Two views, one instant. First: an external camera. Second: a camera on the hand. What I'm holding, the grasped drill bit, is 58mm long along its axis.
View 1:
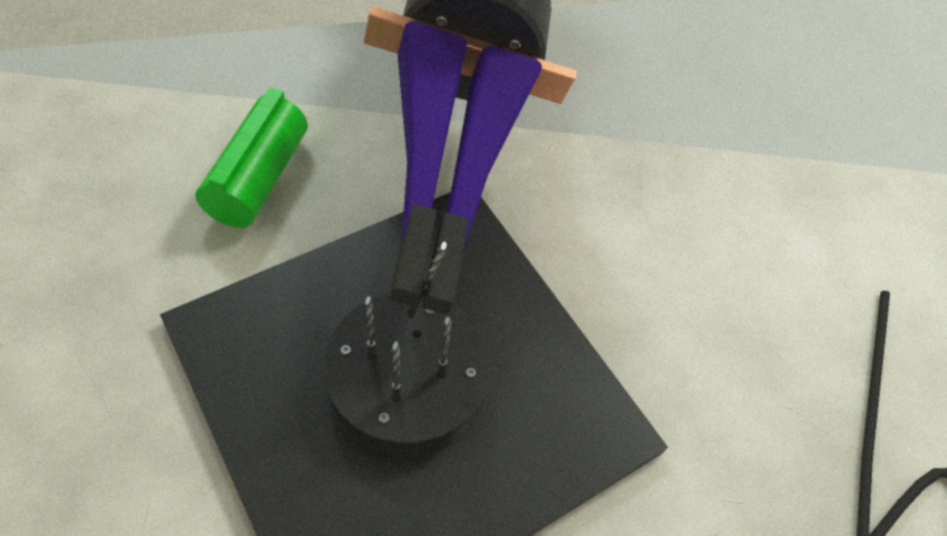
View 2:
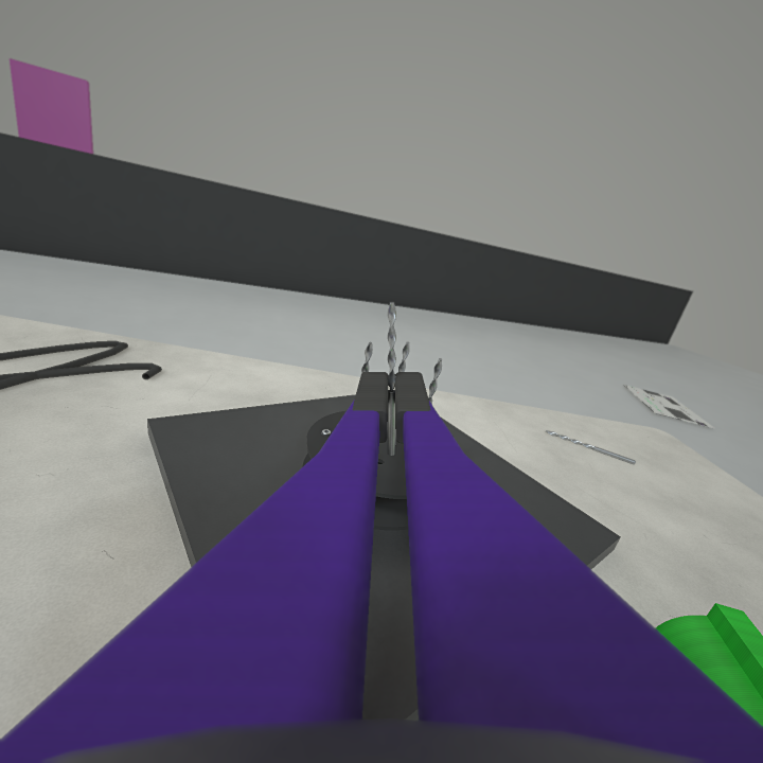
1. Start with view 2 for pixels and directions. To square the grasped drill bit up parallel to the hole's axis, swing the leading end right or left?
left

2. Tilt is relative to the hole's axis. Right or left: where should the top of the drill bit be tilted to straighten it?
right

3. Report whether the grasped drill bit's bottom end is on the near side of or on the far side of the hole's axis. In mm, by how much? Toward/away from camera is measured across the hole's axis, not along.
4.1 mm to the near side

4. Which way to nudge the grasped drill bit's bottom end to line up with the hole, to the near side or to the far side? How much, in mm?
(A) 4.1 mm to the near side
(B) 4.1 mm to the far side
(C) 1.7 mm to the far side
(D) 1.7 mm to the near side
B

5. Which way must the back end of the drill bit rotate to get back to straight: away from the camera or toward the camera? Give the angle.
Toward the camera, 2°

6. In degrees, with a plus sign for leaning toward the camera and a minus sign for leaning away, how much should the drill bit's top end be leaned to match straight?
+2°

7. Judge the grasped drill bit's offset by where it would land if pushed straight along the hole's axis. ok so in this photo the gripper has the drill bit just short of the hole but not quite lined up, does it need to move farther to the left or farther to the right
farther to the left

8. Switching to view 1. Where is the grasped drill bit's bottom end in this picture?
(410, 314)

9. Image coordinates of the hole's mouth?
(416, 334)

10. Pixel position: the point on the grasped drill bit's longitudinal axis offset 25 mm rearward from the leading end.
(423, 288)

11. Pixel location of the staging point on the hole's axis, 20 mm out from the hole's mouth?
(417, 309)

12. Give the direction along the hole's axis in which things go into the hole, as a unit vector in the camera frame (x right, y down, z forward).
[-0.08, 0.54, 0.83]

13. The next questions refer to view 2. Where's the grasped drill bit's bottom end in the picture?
(391, 454)

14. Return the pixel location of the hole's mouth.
(379, 461)

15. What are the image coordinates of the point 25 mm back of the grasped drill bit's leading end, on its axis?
(391, 393)

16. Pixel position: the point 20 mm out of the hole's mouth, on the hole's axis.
(389, 418)

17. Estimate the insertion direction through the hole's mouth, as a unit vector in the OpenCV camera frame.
[-0.20, 0.92, 0.35]

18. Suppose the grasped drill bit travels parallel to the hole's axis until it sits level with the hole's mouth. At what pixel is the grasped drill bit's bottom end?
(387, 469)

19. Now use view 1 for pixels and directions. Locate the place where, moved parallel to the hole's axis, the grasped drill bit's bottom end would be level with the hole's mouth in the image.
(410, 323)

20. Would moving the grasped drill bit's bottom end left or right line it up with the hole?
right

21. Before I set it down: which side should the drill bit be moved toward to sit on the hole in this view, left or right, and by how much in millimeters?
Right, 2.8 millimeters
